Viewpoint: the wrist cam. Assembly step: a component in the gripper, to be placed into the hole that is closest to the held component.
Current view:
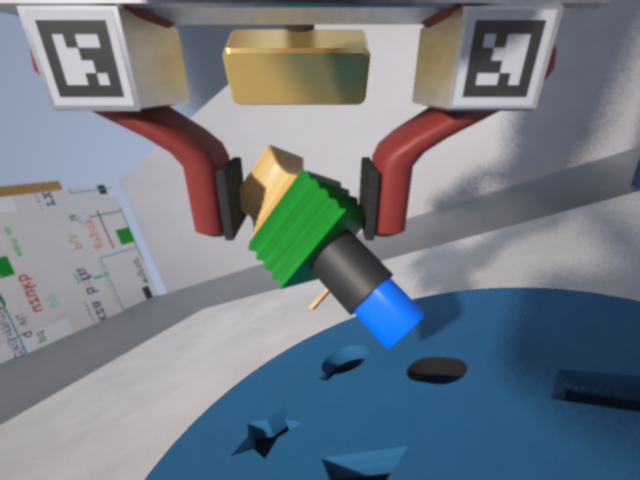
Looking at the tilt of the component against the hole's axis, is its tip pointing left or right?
right
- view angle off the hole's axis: 59°
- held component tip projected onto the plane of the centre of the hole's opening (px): (424, 380)
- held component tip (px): (406, 332)
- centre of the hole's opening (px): (435, 369)
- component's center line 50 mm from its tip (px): (275, 191)
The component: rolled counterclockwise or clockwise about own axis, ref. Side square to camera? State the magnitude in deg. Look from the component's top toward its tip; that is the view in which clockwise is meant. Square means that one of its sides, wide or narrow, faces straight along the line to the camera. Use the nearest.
clockwise, 21°
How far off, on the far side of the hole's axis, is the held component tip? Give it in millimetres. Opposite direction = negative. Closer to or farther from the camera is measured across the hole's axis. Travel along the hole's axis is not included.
-3
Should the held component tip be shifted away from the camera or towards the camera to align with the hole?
away
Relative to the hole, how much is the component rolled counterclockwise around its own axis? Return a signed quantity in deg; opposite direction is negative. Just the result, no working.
23
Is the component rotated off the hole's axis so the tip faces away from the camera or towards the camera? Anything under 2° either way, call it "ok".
towards
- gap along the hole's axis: 12 mm
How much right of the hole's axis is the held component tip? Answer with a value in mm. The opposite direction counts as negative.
-3
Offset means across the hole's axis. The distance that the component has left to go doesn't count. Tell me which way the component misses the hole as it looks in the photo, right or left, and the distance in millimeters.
Left, 3 millimeters
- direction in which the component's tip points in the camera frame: [0.64, 0.69, -0.33]
